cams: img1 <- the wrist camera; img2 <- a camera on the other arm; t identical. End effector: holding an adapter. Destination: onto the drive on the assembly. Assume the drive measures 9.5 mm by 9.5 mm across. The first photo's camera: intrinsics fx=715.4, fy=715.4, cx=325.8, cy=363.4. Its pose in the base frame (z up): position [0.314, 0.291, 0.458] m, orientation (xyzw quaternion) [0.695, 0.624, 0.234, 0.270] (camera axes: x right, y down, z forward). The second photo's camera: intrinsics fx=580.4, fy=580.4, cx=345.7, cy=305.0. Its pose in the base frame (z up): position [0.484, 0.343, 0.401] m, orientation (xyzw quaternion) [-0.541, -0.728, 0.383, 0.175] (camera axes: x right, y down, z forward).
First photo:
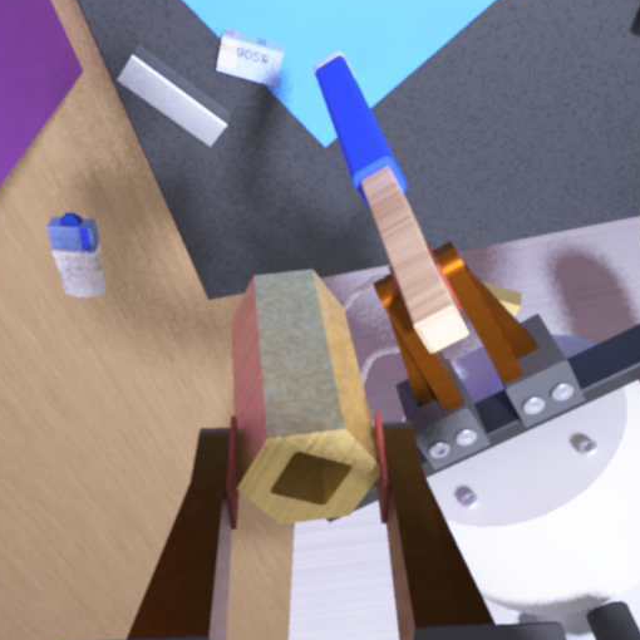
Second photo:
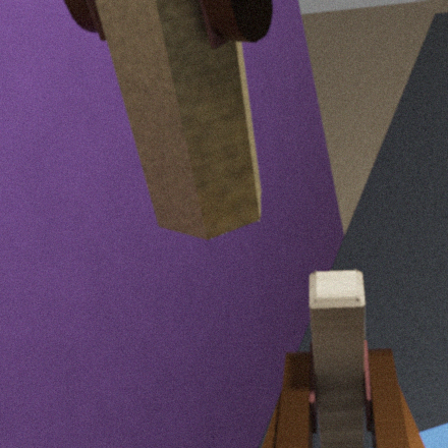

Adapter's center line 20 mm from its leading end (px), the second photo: [193, 113]
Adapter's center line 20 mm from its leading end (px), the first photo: [296, 376]
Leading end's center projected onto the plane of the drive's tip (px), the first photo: [287, 310]
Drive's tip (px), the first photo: [443, 333]
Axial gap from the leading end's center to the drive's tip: 1 mm
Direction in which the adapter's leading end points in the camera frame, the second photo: [0.02, 0.75, 0.67]
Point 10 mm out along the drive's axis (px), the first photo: [455, 362]
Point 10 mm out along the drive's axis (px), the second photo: [334, 236]
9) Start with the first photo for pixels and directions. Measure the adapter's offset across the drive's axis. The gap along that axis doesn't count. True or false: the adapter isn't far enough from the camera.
True
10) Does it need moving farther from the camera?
Yes.
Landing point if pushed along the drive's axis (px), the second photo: [212, 213]
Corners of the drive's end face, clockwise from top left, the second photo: [313, 270], [357, 268], [360, 297], [313, 299]
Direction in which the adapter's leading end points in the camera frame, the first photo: [-0.12, -0.62, 0.77]
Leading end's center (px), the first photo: [287, 313]
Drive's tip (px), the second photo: [336, 283]
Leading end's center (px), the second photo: [212, 208]
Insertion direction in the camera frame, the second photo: [0.02, 0.75, 0.67]
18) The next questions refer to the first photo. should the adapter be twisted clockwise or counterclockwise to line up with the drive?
clockwise
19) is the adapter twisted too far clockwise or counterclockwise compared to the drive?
counterclockwise
